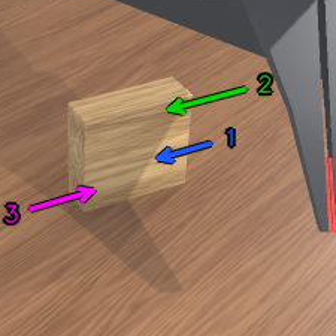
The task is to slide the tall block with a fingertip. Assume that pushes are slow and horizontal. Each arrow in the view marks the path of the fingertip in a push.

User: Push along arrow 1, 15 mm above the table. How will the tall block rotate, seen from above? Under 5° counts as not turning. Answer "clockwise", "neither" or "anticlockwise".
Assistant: neither
